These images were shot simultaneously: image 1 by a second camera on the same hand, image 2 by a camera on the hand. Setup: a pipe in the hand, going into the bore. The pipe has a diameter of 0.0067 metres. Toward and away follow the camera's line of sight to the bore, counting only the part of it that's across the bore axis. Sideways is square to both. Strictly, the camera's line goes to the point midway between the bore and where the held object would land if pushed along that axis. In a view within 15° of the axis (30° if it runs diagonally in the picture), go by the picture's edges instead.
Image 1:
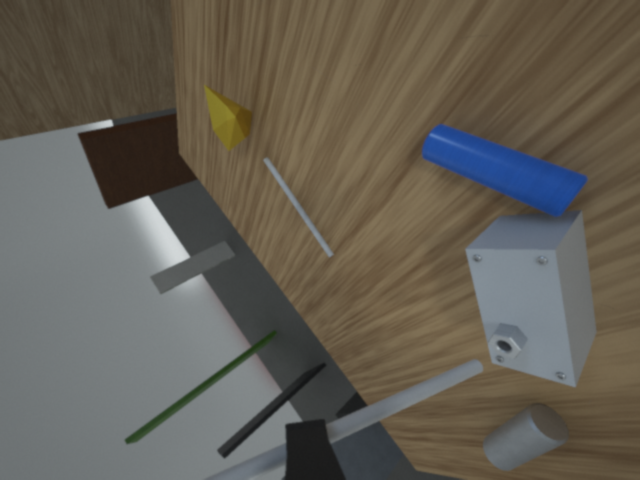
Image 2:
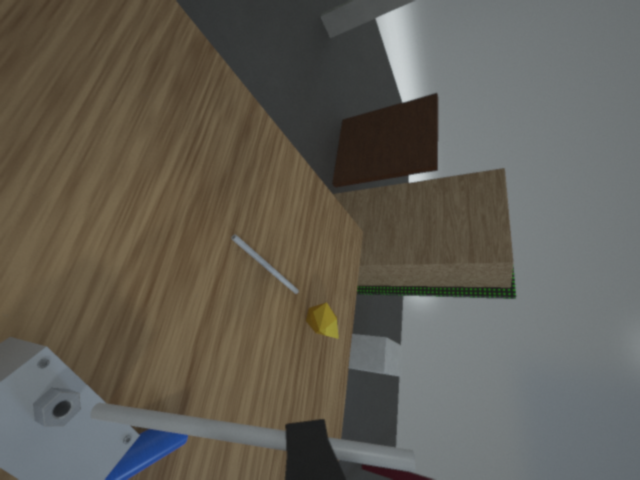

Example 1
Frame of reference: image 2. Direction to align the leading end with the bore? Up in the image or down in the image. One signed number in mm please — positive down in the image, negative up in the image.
4.5
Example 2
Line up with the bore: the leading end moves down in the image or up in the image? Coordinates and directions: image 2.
down
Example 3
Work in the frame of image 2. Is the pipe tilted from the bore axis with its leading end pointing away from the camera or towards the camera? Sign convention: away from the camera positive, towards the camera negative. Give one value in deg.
-18
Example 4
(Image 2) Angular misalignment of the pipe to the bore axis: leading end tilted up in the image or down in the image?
down
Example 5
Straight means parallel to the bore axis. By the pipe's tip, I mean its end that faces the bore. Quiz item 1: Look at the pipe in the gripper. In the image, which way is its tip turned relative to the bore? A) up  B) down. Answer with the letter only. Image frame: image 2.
B
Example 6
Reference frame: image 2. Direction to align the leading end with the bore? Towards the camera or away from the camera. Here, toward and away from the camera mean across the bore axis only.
towards
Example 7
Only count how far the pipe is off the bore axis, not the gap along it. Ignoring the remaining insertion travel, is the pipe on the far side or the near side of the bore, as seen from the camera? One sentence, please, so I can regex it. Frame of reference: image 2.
It is on the far side.
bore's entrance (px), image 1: x=503, y=346
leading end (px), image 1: x=477, y=365
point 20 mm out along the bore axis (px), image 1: x=488, y=370
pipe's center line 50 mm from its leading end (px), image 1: x=401, y=400
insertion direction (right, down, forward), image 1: [0.72, -0.43, 0.54]
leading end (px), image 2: x=96, y=410
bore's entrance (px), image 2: x=62, y=409
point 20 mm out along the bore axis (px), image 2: x=83, y=418
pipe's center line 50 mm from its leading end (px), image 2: x=197, y=426
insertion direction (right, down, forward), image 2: [-0.86, 0.05, 0.50]
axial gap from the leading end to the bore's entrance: 20.8 mm
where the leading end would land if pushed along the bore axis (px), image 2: x=75, y=401
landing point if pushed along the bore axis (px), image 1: x=493, y=341
